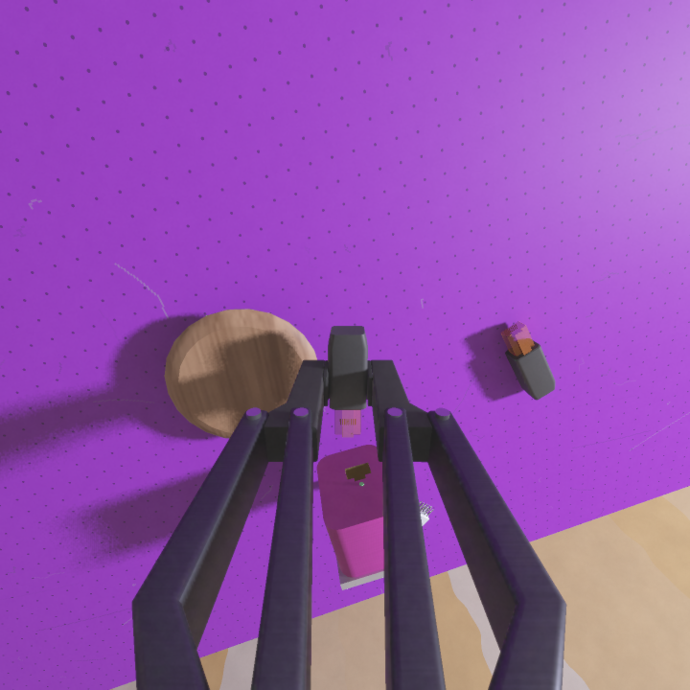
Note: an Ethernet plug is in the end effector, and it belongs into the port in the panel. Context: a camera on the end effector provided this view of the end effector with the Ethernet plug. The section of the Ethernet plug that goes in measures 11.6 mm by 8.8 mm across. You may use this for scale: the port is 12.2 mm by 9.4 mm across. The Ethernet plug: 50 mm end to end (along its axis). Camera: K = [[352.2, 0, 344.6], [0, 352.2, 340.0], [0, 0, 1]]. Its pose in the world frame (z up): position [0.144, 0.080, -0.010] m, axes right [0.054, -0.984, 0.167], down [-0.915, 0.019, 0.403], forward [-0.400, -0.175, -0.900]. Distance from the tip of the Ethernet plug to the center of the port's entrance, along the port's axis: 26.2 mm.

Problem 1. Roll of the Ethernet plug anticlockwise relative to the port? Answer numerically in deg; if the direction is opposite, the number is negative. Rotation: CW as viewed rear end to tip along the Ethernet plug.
-10

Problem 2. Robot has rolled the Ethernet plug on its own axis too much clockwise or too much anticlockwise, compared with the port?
clockwise

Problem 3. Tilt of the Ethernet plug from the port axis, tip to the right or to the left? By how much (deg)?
12° left

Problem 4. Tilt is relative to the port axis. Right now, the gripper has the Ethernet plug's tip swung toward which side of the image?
Left

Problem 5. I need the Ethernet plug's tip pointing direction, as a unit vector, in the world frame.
[-1.00, -0.06, 0.02]

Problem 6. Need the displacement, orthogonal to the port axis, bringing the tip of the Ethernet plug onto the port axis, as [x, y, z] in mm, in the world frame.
[-0.1, 0.2, 0.0]

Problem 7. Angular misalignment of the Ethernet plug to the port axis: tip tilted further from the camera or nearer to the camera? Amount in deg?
1° nearer

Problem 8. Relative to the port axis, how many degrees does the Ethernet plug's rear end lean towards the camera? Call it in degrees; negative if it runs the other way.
-1
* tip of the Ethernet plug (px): (347, 430)
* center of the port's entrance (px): (357, 470)
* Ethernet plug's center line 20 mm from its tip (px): (347, 393)
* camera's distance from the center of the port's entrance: 18.7 cm
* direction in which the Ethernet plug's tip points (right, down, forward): [0.00, 0.92, 0.40]
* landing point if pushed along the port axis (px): (358, 470)
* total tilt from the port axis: 12°
